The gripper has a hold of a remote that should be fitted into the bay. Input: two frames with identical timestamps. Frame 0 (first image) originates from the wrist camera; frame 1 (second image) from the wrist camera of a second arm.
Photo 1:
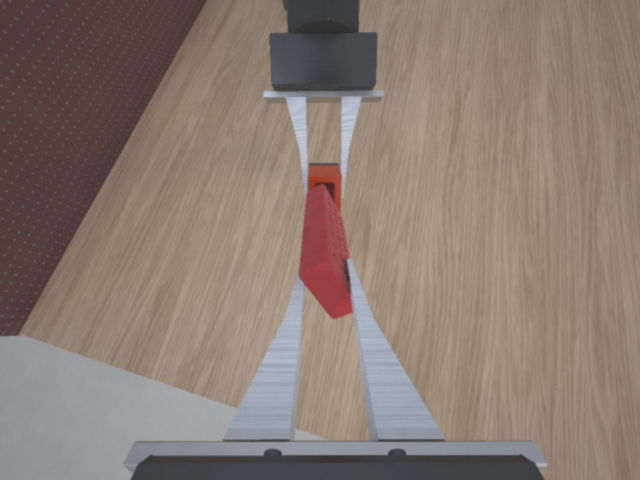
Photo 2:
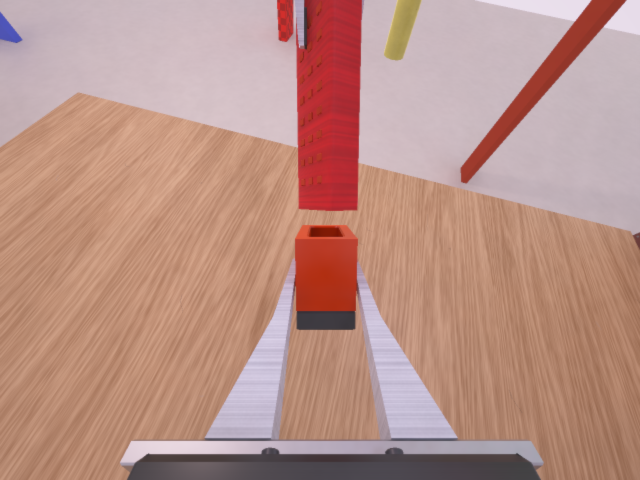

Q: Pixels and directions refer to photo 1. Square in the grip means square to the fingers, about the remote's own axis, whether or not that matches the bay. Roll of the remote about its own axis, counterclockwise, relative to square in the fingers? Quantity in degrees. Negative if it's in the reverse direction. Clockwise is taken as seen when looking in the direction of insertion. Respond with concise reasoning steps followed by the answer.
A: Across its tip, its midline runs from x=316, y=210 to x=333, y=202
Square in the fingers, that would run from x=315, y=206 to x=334, y=206
So it's rolled about 28° counterclockwise
So: 28

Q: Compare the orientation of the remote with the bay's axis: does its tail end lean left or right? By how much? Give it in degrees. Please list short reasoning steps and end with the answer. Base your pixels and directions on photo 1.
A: Tip at x=325, y=206
50 mm back along its center line: x=326, y=233
If it were straight, that would be at x=326, y=231
The difference has a component of 0.0 px left
At about 1.24 px/mm, that's 0.0 / 1.24 = 0.0 mm
Its tail end leans asin(0.0 / 50) = 0° that way
So: 0 degrees

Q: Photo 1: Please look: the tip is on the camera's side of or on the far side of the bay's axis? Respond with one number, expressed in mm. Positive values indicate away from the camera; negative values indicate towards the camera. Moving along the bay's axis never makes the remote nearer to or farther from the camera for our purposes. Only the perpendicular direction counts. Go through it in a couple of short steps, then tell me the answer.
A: Photo 1: tip at x=325, y=206, bay at x=324, y=203
Photo 2: tip at x=325, y=209, bay at x=325, y=230
Let g be the gap along the axis, d the offset away from photo 1's camera, and s the offset to the right in photo 1
s ≈ 0.1 mm
In photo 1 it looks 2.4 mm out along the axis: 0.39 g + 0.92 d = 2.4
In photo 2 it looks 13.1 mm out along the axis: 0.99 g + 0.15 d - 0.01 s = 13.1
Solving: g = 13.7 mm, d = -3.2 mm
So: -3.2

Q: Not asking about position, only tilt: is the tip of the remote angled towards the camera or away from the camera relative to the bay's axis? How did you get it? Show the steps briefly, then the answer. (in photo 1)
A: Tip at x=325, y=206
50 mm back along its center line: x=326, y=233
If it were straight, that would be at x=326, y=231
The difference has a component of 2.0 px away from the camera
At about 1.08 px/mm, that's 2.0 / 1.08 = 1.9 mm
Its tail end leans asin(1.9 / 50) = 2° that way, so its tip points towards the camera
So: towards

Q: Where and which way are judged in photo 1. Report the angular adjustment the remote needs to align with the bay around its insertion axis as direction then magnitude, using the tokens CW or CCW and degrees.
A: CW 28

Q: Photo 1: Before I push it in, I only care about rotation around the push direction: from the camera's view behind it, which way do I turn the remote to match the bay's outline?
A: Clockwise

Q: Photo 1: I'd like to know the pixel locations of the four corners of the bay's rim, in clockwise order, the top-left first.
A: x=314, y=183, x=335, y=182, x=334, y=223, x=315, y=223

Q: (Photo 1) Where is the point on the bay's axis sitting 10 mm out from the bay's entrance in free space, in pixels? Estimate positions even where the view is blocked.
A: x=324, y=207

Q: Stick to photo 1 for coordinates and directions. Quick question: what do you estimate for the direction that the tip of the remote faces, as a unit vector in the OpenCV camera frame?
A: [-0.01, -0.55, 0.84]

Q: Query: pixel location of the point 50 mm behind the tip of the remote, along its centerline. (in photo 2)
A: x=325, y=124

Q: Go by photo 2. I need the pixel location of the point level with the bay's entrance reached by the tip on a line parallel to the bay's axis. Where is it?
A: x=325, y=231

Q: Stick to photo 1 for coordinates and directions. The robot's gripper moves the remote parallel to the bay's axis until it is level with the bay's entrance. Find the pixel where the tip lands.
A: x=324, y=201

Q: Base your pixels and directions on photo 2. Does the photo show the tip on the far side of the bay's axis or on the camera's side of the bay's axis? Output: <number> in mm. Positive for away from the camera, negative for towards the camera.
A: -3.2
